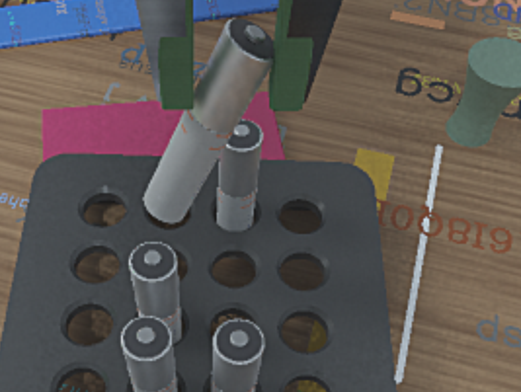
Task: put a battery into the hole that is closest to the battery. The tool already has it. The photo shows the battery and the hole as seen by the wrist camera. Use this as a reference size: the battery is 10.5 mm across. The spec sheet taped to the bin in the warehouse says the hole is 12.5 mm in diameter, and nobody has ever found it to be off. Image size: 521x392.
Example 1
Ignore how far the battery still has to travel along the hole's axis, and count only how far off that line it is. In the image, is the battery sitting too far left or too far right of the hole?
Right
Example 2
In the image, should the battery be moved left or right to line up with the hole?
Left
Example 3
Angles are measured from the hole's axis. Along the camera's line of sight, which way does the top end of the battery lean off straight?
Away from the camera
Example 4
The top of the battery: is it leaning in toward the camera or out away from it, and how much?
Out away from the camera, 1.6 degrees
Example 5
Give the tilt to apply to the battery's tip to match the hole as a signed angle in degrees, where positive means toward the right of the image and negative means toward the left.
+24.4°
